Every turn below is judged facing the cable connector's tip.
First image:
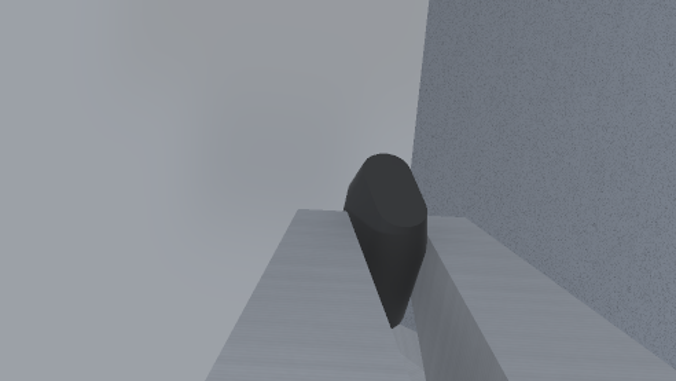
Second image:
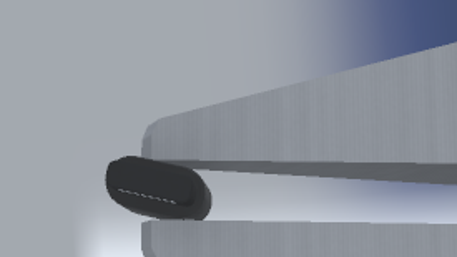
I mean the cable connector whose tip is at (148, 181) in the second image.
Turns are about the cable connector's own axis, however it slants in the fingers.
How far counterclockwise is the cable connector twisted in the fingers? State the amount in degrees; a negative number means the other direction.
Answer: -13

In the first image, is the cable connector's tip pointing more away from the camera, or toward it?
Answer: away
